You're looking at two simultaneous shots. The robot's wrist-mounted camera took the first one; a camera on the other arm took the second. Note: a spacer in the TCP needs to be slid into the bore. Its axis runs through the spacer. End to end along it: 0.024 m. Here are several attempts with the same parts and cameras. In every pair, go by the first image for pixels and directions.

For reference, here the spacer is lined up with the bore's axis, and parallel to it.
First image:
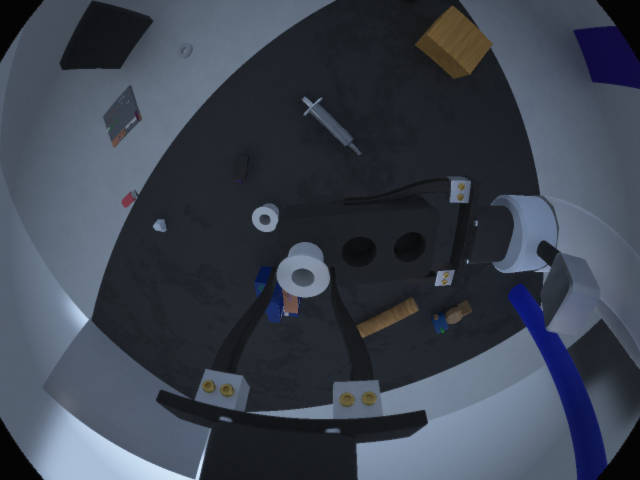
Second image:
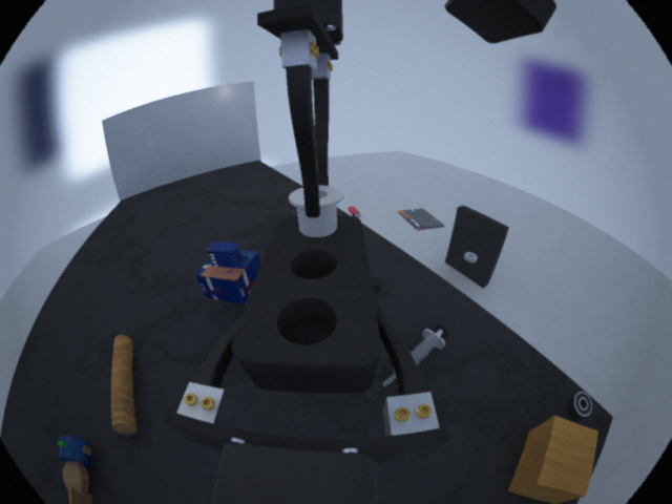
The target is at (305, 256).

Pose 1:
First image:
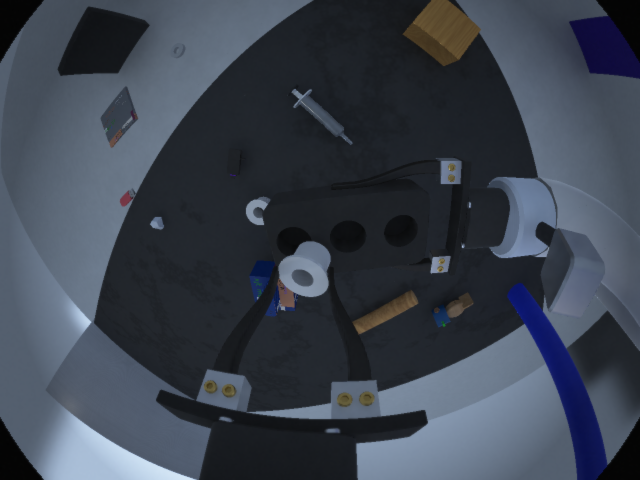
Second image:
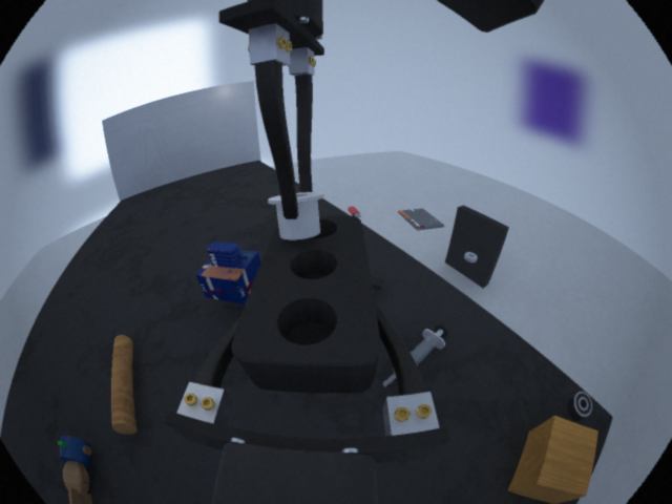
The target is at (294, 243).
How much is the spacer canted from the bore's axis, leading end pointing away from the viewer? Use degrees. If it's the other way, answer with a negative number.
-7
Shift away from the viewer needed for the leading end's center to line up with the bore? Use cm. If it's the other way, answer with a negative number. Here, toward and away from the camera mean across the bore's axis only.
-0.59
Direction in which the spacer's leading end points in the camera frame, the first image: [0.28, -0.54, 0.80]

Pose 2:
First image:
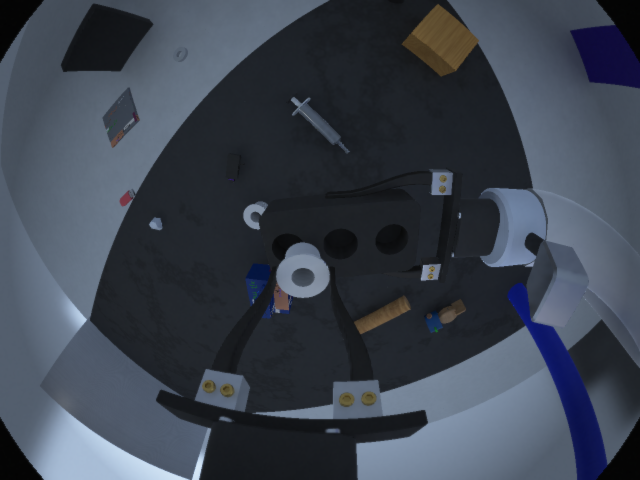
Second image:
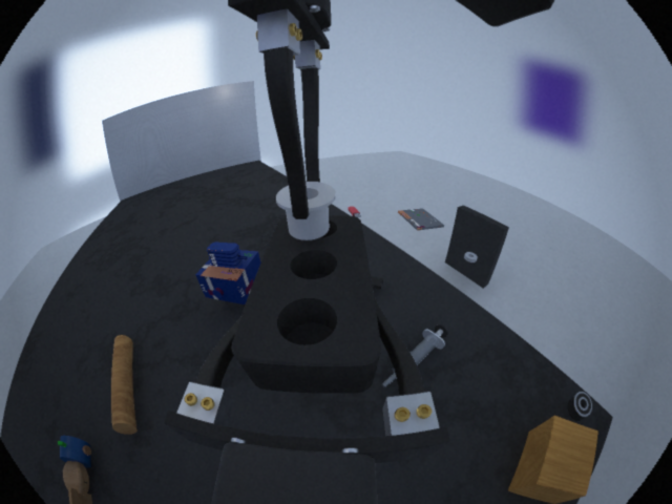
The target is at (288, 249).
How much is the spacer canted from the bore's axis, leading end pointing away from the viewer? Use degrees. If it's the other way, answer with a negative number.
+3
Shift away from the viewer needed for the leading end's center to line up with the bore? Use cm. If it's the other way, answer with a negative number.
-0.09
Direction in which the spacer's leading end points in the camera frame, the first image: [-0.07, -0.45, 0.89]

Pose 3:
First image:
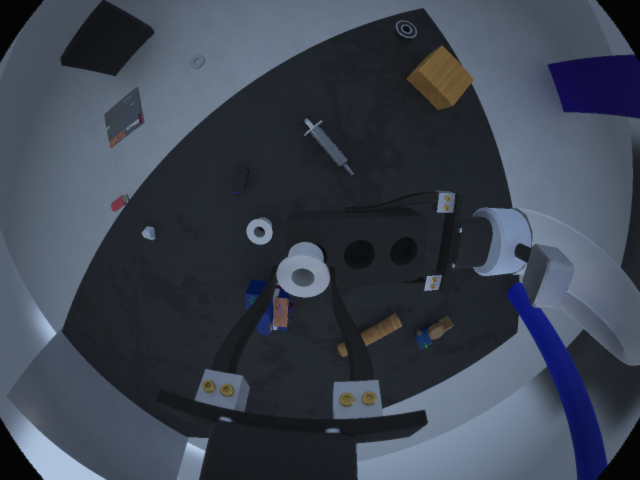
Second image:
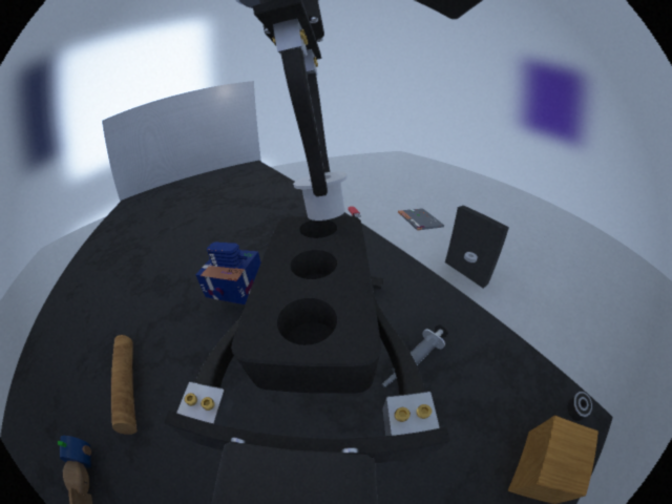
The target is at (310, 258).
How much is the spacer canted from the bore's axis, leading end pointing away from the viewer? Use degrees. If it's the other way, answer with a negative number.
-8
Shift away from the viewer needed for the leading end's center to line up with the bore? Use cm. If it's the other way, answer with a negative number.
+0.57
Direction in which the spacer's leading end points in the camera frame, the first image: [0.02, -0.49, 0.87]

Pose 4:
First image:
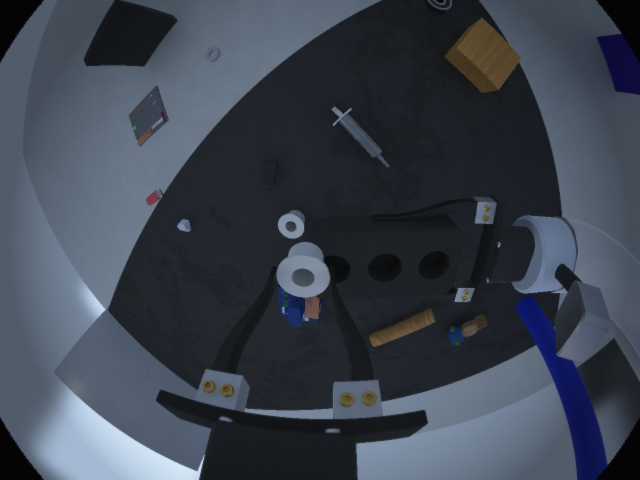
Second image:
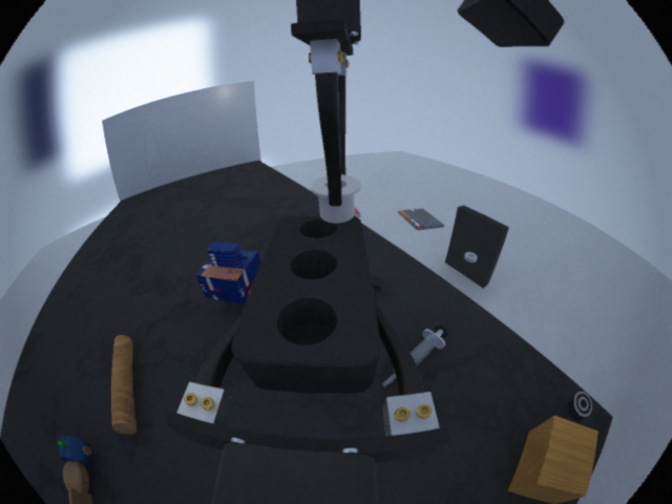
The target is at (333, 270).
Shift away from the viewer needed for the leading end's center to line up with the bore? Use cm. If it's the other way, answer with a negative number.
+0.70
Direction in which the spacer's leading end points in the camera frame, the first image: [0.02, -0.49, 0.87]

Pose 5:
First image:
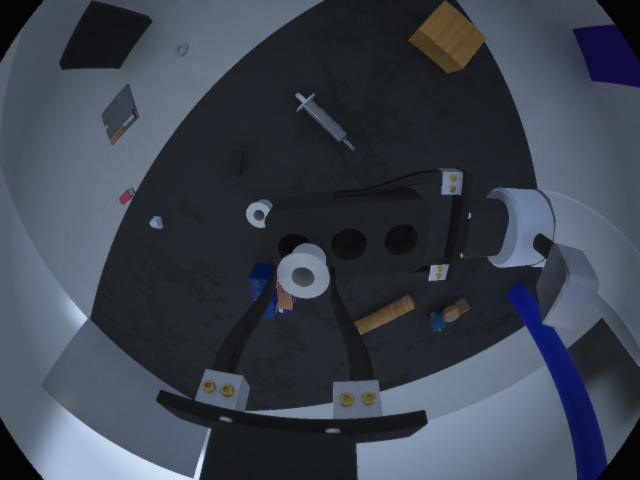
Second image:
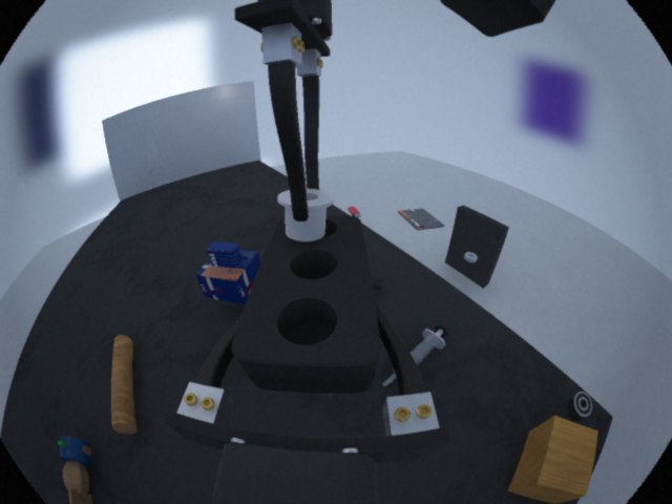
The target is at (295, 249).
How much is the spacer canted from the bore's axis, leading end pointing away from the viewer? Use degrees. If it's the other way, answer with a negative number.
+4
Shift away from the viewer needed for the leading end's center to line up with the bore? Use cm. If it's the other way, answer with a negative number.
-0.48
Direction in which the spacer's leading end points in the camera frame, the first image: [0.11, -0.41, 0.91]
